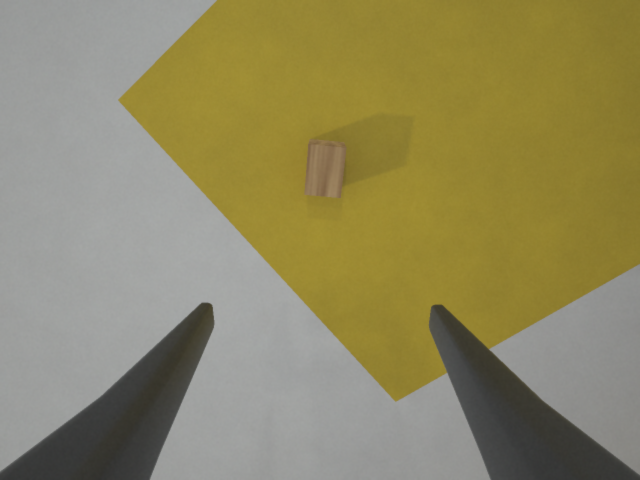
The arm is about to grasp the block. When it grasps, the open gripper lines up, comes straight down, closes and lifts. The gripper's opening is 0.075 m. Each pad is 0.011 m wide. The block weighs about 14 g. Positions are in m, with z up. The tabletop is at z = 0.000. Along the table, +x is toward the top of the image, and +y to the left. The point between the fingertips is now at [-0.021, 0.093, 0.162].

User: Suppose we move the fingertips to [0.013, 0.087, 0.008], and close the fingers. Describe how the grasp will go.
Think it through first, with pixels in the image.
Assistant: Open fingertips: [276, 151] and [384, 151]
Their height above the table: 0.008 m
Way in: clear.
The fingers overlap it by 0.021 m from their tips.
Width at the pads: 0.025 m
Once gripped, the pads press on it head-on.
Weight: about 14 g
Center of mass: [324, 167], 0.011 m horizontally from the middle of where it's gripped
The pads can hold that.
Answer: It's held firmly, and lifts cleanly.
